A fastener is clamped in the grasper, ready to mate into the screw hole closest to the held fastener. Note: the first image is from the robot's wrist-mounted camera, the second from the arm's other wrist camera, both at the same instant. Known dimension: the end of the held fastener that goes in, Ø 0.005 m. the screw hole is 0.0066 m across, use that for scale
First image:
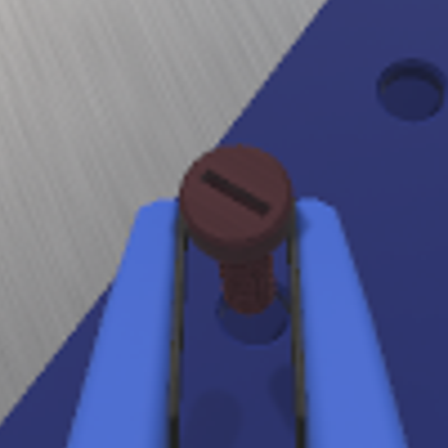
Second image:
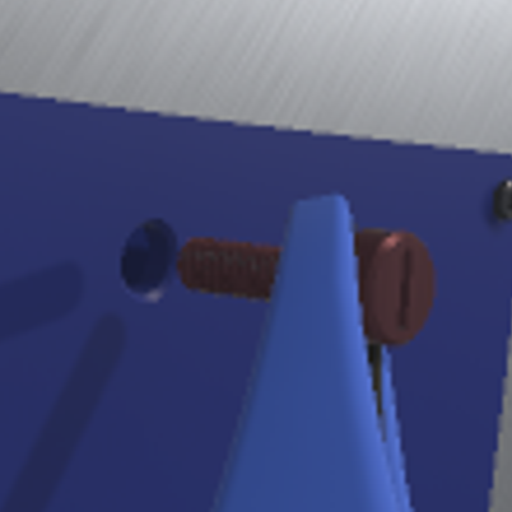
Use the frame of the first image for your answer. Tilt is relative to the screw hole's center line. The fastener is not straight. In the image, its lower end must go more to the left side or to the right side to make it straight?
left
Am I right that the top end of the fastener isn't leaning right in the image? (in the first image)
Yes
